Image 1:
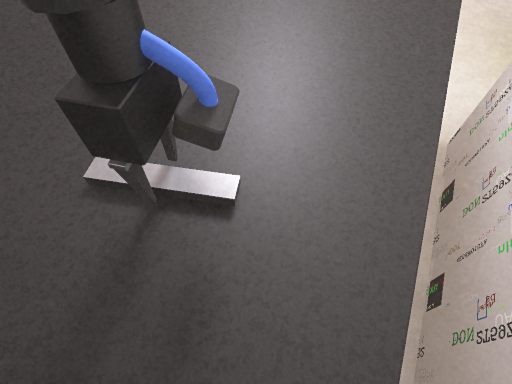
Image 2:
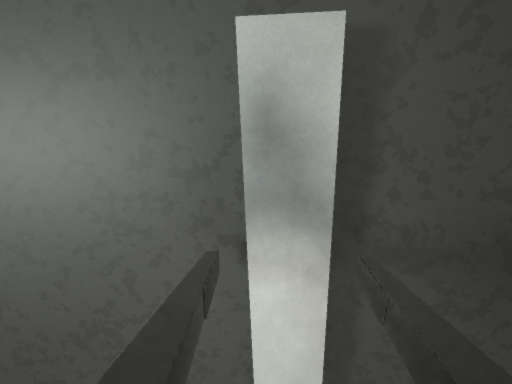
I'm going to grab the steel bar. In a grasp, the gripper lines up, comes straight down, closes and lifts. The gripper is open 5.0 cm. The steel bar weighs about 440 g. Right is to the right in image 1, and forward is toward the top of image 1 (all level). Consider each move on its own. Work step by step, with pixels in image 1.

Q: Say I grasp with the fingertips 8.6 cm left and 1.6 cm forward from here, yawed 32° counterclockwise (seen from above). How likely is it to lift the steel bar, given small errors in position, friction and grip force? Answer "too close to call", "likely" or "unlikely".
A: Open fingertips: (82, 149) and (83, 184)
Their height above the table: 0.8 cm
Way in: clear.
The fingers overlap it by 0.5 cm from their tips.
They only catch its edge, so the first finger pushes it aside.
Answer: unlikely

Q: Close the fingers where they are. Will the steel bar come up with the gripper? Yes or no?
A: Open fingertips: (152, 199) and (172, 160)
Their height above the table: 0.8 cm
Way in: clear.
The fingers overlap it by 0.5 cm from their tips.
Width at the pads: 2.8 cm
Once gripped, the pads press on it head-on.
Weight: about 440 g
Center of mass: (163, 180), 0.1 cm horizontally from the middle of where it's gripped
The pads can hold that.
Answer: Yes

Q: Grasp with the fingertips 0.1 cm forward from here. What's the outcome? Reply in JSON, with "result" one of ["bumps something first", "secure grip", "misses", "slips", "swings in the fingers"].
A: Open fingertips: (153, 198) and (172, 160)
Their height above the table: 0.8 cm
Way in: clear.
The fingers overlap it by 0.5 cm from their tips.
Width at the pads: 2.8 cm
Once gripped, the pads press on it head-on.
Weight: about 440 g
Center of mass: (163, 180), 0.0 cm horizontally from the middle of where it's gripped
The pads can hold that.
Answer: {"result": "secure grip"}
